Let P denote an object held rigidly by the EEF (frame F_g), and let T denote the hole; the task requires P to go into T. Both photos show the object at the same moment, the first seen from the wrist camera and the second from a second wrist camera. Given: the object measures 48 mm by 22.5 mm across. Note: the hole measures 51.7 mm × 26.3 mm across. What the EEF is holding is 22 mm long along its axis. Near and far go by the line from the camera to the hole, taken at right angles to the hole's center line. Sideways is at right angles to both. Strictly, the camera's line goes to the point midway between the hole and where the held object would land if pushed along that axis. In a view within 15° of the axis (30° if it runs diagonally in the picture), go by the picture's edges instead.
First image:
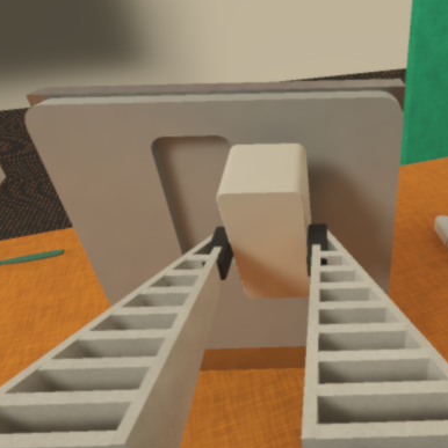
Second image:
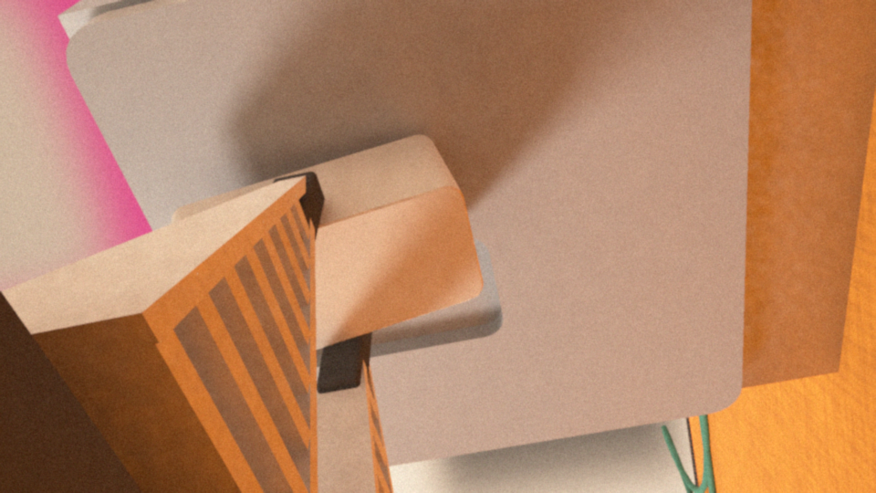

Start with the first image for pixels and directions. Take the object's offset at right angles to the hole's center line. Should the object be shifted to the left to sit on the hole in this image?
Yes
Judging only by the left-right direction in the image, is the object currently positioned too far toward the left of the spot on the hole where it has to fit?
No
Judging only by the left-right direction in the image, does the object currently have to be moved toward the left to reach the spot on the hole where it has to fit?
Yes
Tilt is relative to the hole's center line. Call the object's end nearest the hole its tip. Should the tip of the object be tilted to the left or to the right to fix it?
The tip should be tilted to the right.
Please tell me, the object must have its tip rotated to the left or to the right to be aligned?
To the right.
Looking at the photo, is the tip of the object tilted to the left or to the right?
To the left.
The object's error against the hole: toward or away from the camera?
Toward
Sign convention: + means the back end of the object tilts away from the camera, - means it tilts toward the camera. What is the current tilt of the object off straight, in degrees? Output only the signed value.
+11
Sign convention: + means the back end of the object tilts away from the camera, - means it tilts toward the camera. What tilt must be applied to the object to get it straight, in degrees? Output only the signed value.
-11
